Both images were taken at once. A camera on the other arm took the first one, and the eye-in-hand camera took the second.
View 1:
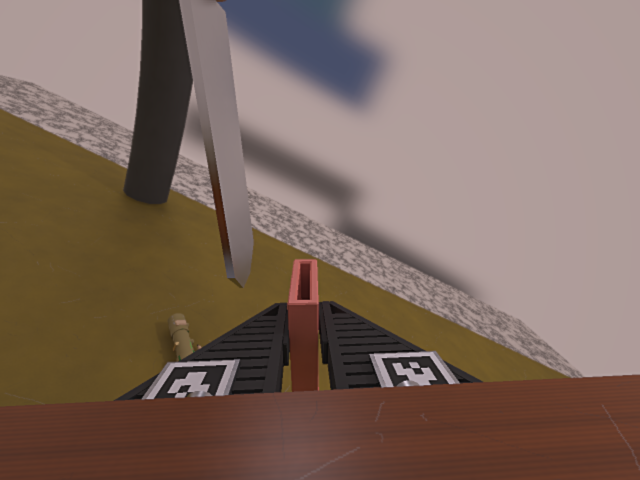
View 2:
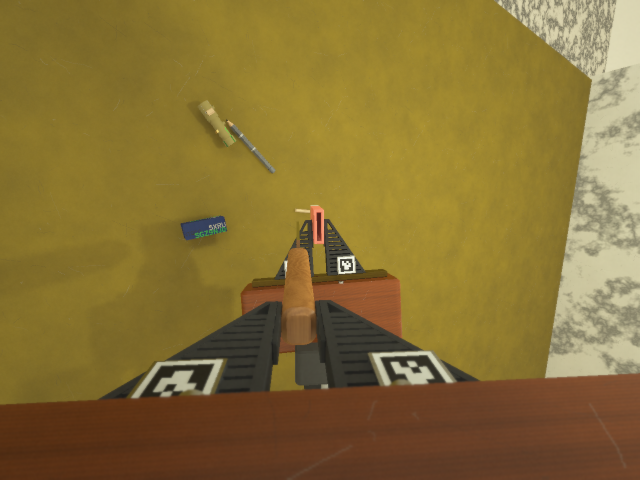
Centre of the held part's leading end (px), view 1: (245, 280)
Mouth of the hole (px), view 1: (304, 277)
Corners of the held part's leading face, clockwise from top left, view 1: (247, 273), (250, 272), (243, 288), (240, 288)
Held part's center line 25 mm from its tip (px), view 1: (234, 204)
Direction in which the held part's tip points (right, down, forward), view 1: [0.02, 0.92, 0.40]
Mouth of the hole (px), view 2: (319, 227)
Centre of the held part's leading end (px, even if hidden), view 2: (297, 233)
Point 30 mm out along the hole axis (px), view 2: (322, 232)
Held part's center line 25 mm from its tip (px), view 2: (298, 240)
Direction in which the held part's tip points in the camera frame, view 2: [-0.08, -0.24, 0.97]
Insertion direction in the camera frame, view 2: [-0.10, -0.19, 0.98]
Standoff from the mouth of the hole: 2.0 mm
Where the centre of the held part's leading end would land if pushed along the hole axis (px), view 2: (297, 232)
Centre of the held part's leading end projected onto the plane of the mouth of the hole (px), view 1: (245, 285)

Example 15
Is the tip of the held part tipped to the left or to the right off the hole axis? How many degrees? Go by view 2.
Right, 1°

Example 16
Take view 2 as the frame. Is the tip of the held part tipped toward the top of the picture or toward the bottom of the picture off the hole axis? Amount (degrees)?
Up, 3°

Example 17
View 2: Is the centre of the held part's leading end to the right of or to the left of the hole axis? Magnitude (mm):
Left, 18.6 mm

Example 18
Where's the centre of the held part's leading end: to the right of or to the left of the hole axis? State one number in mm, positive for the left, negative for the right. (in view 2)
18.6

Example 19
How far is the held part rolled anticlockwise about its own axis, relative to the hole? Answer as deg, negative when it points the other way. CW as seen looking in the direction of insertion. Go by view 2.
-1

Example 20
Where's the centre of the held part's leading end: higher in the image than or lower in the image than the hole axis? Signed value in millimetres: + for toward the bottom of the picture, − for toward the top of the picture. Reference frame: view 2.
4.9

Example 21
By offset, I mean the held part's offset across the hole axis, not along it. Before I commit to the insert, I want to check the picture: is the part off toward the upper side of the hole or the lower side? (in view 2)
It's off toward the lower side in the picture.
